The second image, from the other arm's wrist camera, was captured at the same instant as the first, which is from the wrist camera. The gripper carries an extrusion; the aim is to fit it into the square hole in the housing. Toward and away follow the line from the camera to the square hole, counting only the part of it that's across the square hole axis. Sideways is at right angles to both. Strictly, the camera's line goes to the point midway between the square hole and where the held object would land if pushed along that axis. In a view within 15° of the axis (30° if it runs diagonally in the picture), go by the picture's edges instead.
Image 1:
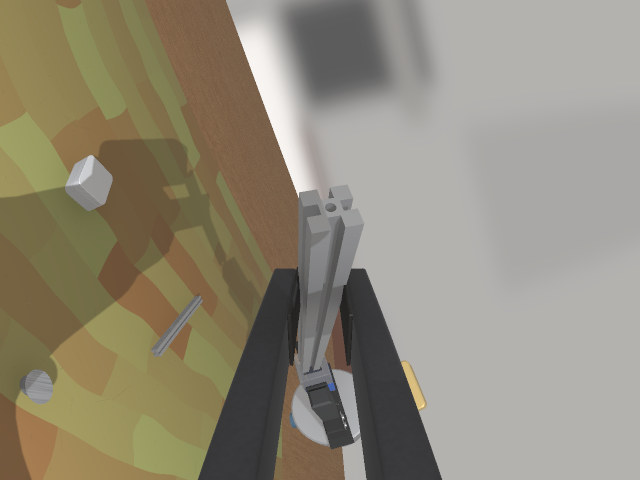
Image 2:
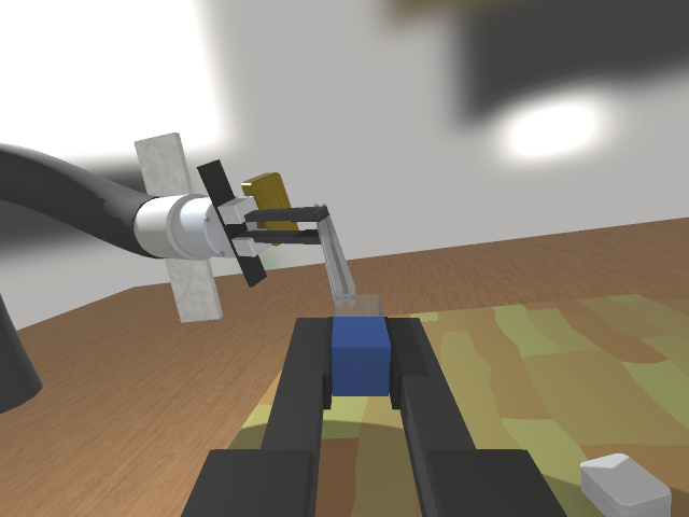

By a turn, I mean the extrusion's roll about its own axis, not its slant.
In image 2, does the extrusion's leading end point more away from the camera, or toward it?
Toward

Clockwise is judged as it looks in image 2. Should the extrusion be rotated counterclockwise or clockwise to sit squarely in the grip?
Counterclockwise
